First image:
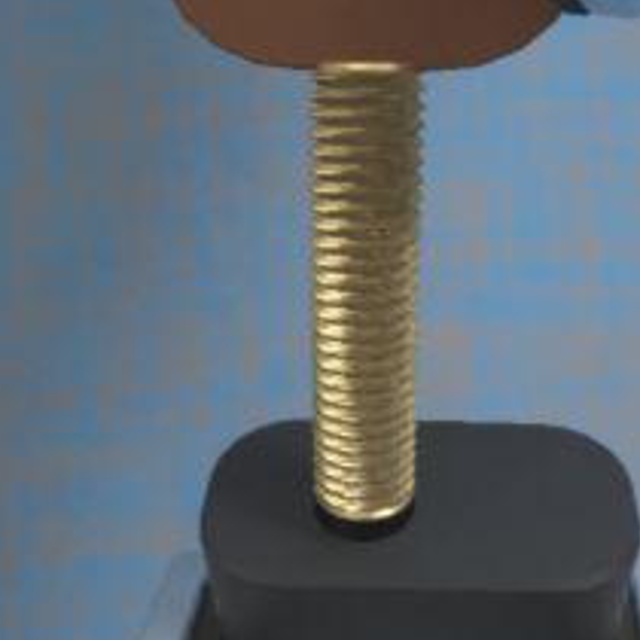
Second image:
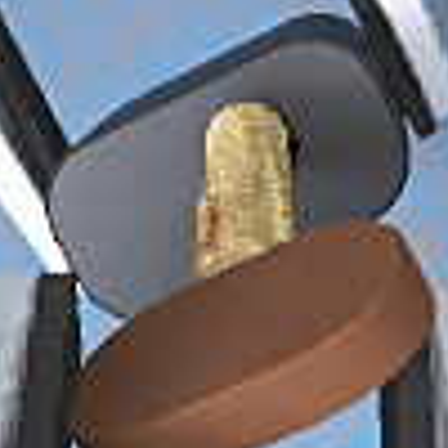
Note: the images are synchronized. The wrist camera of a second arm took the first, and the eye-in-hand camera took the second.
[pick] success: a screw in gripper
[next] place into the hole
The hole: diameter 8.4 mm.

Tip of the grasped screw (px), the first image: [364, 495]
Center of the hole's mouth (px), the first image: [364, 505]
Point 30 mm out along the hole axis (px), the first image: [355, 166]
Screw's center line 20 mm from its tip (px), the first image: [365, 254]
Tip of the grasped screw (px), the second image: [247, 139]
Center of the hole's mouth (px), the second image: [257, 146]
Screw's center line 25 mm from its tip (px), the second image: [245, 244]
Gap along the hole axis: 2.5 mm
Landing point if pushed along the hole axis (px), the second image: [249, 134]
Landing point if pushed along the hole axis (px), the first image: [365, 517]

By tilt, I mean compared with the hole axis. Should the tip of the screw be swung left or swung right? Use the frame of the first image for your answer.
It should be swung right.

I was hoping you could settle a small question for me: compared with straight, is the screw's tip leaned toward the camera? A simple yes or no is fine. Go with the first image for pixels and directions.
Yes

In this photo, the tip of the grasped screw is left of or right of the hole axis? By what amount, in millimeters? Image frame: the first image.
0.0 mm

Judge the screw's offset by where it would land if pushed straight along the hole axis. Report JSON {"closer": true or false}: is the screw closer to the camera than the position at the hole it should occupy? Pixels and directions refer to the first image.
{"closer": true}

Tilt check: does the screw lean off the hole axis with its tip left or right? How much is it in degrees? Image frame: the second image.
4° left

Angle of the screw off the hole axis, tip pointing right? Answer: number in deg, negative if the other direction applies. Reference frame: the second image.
-4
